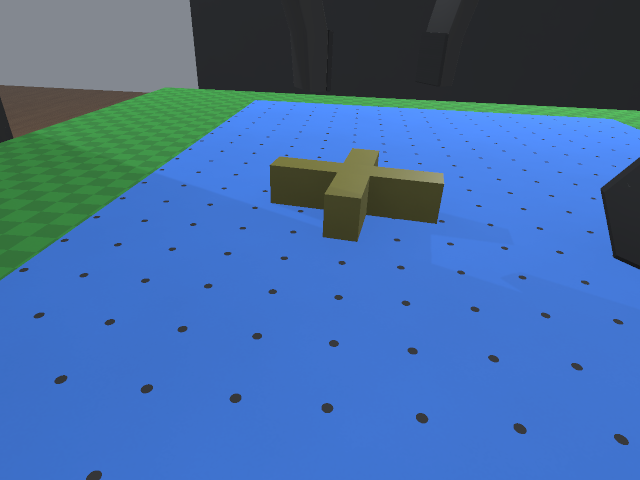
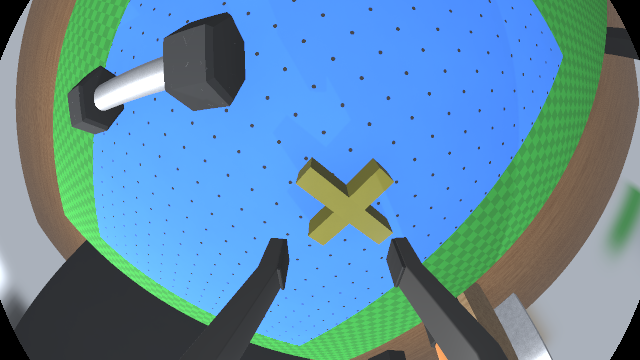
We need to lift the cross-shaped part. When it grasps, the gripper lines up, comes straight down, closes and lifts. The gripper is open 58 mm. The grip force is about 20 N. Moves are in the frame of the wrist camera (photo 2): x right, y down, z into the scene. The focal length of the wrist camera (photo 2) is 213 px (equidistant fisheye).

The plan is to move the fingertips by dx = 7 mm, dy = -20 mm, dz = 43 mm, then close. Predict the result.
It's held firmly, and lifts cleanly.

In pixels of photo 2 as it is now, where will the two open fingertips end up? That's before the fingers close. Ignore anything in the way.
[305, 206] and [381, 206]

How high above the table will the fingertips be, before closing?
11 mm

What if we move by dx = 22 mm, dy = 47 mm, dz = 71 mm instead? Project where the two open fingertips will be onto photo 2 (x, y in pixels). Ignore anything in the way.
[324, 272] and [384, 270]

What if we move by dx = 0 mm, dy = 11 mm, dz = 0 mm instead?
[289, 266] and [387, 265]
